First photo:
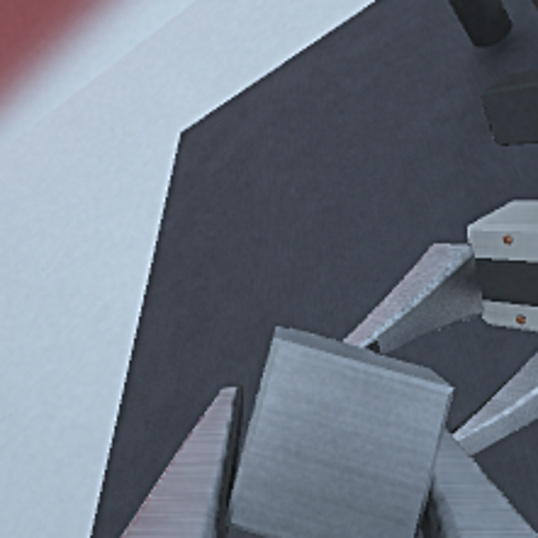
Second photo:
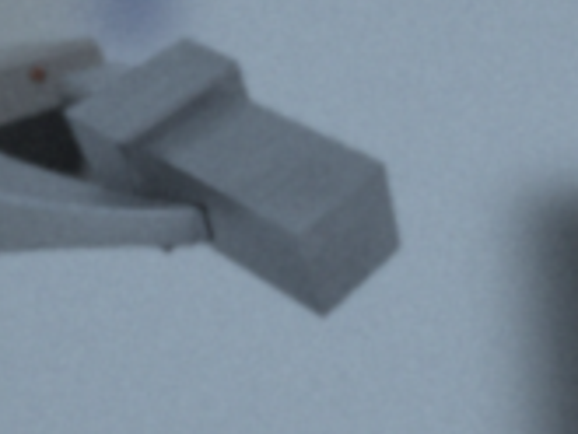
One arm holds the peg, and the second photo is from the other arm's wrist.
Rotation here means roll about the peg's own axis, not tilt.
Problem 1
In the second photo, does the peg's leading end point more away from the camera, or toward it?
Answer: toward
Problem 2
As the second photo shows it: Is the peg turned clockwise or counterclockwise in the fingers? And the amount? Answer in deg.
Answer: counterclockwise, 15°
